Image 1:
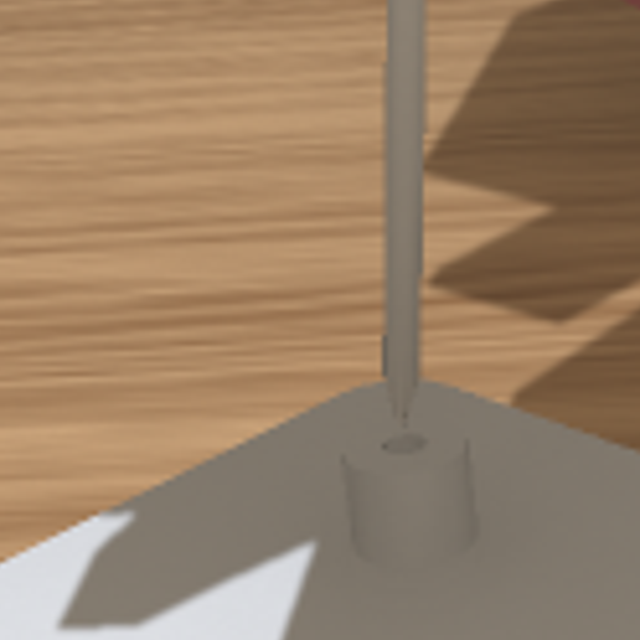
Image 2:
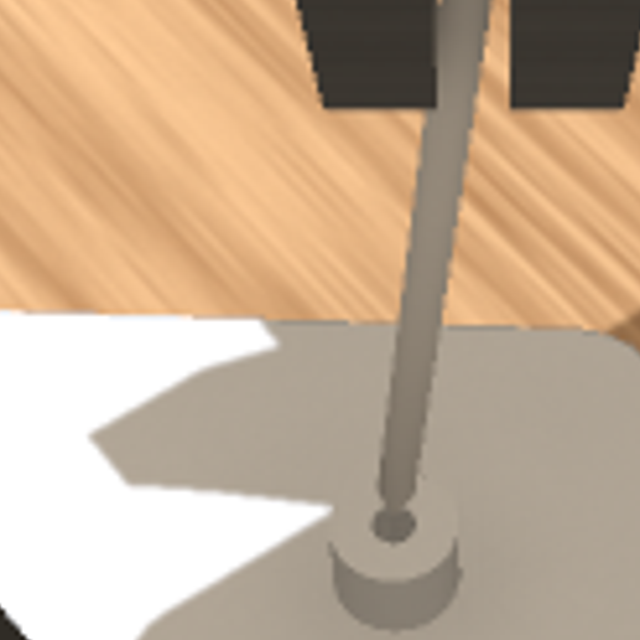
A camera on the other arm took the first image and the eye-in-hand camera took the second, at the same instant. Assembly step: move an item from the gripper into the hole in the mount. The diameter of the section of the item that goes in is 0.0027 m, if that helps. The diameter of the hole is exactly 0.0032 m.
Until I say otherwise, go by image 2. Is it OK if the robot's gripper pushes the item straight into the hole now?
Not yet. Swing the item's top 4.8 deg left and 5.0 deg away from the camera, pivoting on its tip. Then guide it straight in.
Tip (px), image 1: [400, 425]
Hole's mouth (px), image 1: [404, 444]
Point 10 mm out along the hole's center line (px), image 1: [389, 318]
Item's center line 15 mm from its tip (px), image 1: [403, 230]
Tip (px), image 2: [392, 512]
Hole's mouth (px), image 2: [393, 524]
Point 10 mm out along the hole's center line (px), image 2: [389, 452]
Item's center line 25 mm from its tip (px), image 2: [416, 342]
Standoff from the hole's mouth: 1.5 mm
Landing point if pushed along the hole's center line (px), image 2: [393, 522]
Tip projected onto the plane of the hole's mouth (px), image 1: [403, 444]
